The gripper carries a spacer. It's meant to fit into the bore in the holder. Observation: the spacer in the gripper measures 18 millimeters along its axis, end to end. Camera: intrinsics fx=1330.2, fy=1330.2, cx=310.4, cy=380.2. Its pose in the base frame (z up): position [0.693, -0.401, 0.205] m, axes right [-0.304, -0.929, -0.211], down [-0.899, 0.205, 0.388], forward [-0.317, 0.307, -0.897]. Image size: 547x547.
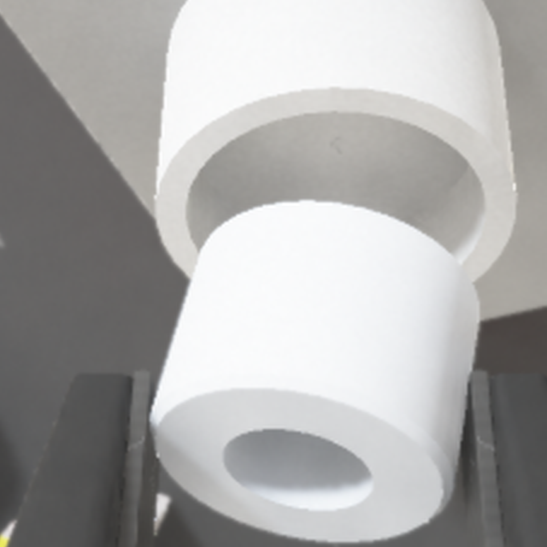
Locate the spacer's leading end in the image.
[336, 299]
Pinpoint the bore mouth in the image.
[335, 219]
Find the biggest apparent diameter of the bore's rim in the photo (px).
300 px
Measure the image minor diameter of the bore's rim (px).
197 px
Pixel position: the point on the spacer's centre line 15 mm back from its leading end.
[305, 436]
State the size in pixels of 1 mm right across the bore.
10.4
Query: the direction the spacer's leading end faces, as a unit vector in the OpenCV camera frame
[0.19, -0.82, 0.54]
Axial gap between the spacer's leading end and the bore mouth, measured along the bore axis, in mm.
10.4 mm
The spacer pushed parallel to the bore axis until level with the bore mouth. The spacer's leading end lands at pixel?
[335, 212]
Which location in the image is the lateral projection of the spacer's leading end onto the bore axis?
[336, 305]
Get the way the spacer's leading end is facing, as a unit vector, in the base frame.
[0.50, -0.18, -0.85]
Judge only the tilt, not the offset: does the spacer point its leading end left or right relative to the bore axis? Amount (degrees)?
right, 11 deg
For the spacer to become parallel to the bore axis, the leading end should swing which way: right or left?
left
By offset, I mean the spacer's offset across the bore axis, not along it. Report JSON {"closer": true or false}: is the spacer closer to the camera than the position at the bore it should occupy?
{"closer": true}
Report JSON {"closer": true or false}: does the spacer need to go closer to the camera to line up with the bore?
{"closer": false}
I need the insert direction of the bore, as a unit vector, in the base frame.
[0.57, 0.00, -0.82]
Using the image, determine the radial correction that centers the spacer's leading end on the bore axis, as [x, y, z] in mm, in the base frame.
[-0.8, 0.4, -0.6]
